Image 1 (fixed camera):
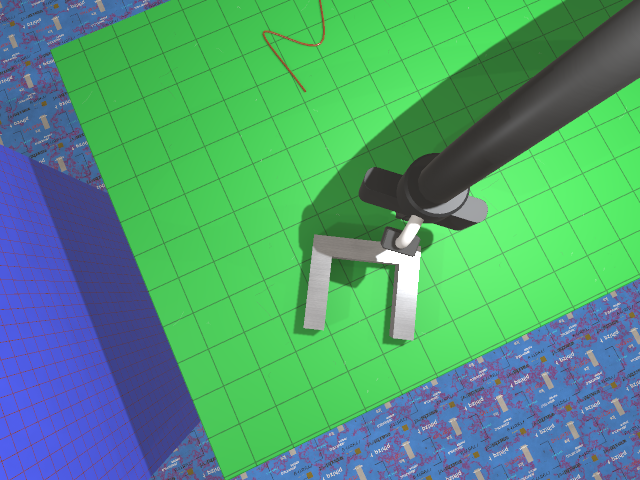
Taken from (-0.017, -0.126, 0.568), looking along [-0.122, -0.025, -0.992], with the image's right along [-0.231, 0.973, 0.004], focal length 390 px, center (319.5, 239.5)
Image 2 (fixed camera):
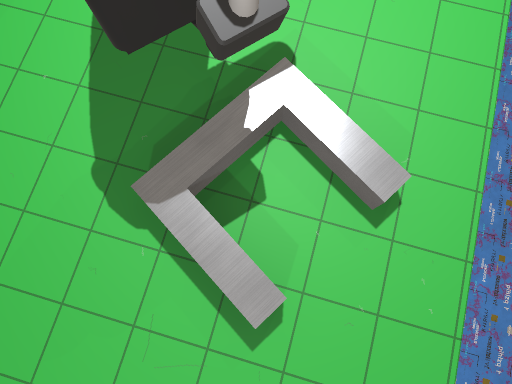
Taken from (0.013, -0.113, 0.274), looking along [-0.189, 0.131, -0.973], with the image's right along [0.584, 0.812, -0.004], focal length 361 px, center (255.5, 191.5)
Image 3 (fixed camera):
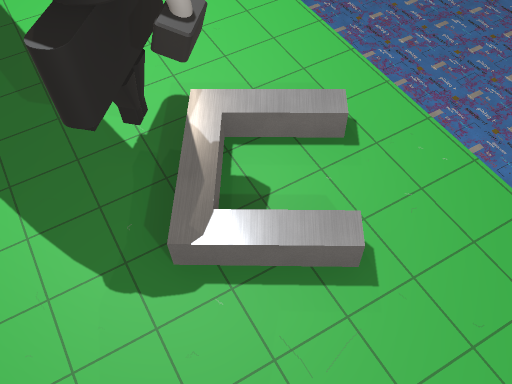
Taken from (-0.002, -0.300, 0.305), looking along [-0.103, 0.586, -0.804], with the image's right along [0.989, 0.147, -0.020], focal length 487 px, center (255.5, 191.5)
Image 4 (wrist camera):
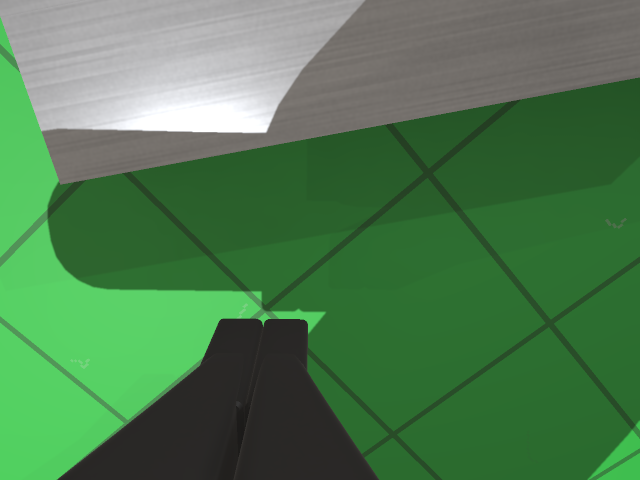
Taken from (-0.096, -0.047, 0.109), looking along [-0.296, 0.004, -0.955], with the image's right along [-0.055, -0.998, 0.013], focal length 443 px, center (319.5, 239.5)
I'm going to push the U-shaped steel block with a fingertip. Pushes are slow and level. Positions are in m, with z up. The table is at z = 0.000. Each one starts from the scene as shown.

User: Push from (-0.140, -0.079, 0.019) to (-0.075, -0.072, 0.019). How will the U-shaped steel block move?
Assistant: It slides along with almost no turn.

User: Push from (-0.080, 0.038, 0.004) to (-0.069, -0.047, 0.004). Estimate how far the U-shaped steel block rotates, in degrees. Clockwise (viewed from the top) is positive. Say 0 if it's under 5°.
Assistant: -7
